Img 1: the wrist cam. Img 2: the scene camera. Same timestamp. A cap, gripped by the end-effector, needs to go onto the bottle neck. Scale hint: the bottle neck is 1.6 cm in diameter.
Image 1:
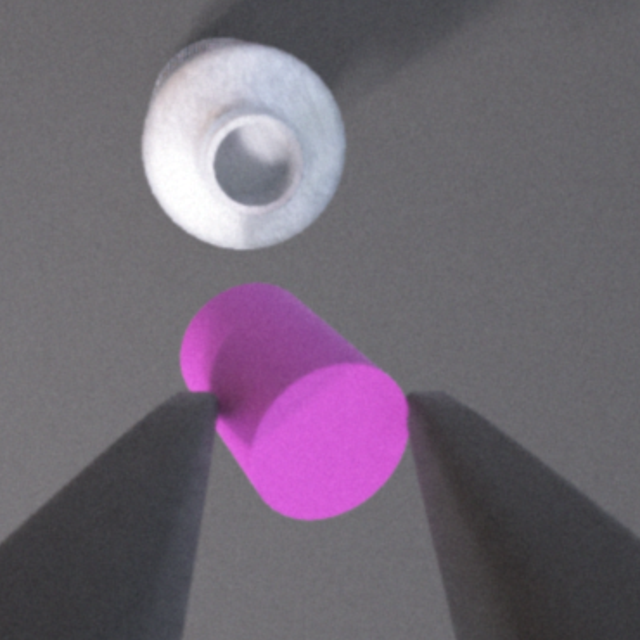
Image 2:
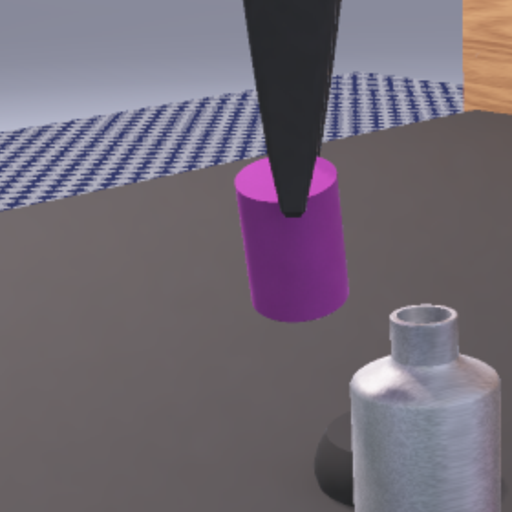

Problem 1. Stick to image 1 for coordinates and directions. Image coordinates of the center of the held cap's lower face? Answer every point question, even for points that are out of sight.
(248, 348)

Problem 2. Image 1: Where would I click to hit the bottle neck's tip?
(255, 165)

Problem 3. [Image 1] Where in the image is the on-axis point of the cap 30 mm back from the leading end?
(327, 438)

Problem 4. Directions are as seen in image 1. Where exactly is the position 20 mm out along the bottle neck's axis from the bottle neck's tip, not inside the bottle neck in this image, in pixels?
(269, 189)

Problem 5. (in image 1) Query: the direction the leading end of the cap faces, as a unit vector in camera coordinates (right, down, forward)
[-0.39, -0.35, 0.85]

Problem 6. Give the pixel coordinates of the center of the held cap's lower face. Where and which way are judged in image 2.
(300, 296)

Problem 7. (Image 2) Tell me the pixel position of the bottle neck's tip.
(424, 314)

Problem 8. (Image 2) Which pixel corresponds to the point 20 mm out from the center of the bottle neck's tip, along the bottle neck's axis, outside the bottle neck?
(422, 232)

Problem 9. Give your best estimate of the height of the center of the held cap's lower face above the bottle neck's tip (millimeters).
4.9 mm

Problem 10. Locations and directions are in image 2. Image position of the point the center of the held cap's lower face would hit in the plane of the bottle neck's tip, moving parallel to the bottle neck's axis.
(301, 316)

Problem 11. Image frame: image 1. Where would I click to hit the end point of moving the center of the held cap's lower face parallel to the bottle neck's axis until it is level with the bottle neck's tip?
(245, 337)

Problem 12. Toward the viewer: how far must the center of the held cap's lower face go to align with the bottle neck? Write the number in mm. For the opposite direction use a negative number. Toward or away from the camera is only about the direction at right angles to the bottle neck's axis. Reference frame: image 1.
26.8

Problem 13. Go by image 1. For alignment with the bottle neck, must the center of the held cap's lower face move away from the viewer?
No

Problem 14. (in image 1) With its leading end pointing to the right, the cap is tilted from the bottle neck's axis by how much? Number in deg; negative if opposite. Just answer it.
-14

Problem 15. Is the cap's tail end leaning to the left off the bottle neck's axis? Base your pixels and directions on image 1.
No

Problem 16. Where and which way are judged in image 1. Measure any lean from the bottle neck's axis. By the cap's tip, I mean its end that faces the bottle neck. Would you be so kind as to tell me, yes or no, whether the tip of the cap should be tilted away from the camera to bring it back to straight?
Yes

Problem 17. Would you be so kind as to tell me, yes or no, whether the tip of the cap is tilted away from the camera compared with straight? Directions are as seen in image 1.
No

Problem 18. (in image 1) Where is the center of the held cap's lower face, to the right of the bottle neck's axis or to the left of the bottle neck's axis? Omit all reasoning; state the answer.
Left

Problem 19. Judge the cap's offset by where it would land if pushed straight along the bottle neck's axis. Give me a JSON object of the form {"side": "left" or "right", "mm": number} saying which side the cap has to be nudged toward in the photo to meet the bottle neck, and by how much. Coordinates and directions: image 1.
{"side": "right", "mm": 10.6}

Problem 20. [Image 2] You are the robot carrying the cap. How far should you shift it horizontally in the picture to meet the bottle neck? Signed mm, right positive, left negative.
+28.7 mm

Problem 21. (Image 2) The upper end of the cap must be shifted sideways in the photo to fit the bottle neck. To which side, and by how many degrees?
Right, 3°
